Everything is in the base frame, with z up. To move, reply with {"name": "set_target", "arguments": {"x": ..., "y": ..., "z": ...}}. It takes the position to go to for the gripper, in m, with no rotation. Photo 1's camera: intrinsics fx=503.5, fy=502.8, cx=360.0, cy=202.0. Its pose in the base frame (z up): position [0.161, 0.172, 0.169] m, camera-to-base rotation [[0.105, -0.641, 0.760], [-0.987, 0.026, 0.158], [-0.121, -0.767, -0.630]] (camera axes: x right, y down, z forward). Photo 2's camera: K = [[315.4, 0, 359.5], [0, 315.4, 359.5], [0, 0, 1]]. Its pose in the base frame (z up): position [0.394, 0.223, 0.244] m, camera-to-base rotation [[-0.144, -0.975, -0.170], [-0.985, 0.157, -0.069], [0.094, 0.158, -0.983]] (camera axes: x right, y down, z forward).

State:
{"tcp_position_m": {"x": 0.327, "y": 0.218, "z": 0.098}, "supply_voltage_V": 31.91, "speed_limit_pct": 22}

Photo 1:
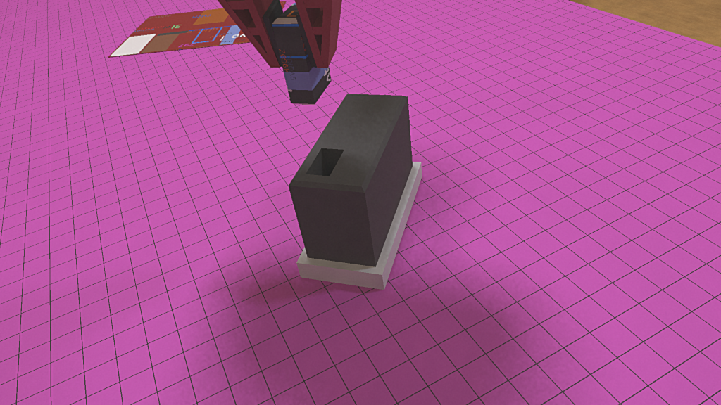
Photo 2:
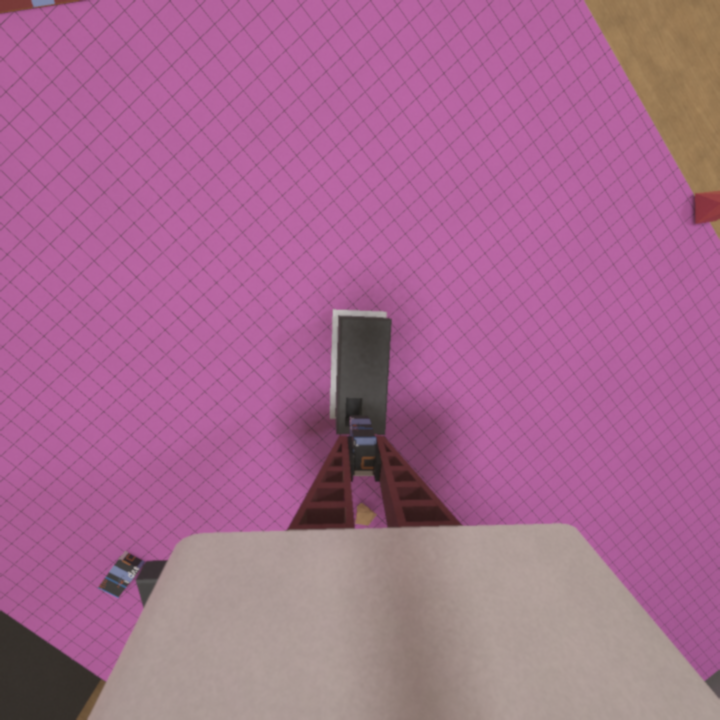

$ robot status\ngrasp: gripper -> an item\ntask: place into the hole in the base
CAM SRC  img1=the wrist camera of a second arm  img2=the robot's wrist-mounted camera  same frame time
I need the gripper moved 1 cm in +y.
{"name": "set_target", "arguments": {"x": 0.327, "y": 0.228, "z": 0.098}}
